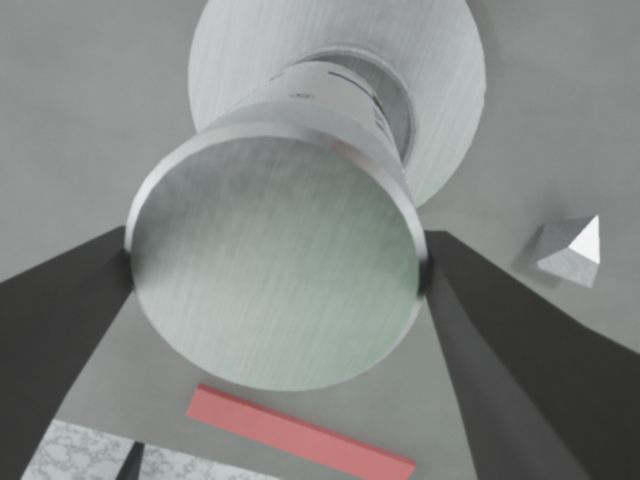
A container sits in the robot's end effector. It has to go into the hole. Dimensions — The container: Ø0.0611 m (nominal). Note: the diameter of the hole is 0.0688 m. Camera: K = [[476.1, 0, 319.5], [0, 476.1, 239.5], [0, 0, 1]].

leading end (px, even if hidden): (317, 134)
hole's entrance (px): (336, 133)
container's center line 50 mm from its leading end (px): (307, 167)
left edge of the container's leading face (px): (253, 133)
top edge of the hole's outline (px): (338, 54)
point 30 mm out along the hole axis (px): (334, 150)
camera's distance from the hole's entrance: 22.7 cm
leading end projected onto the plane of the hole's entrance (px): (319, 128)

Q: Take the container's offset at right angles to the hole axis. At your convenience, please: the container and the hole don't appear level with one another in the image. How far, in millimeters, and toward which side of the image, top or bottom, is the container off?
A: Toward the top, 2.4 mm

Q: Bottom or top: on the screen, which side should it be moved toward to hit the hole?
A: bottom

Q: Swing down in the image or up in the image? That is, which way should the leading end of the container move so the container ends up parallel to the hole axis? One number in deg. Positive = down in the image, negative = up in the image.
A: 0
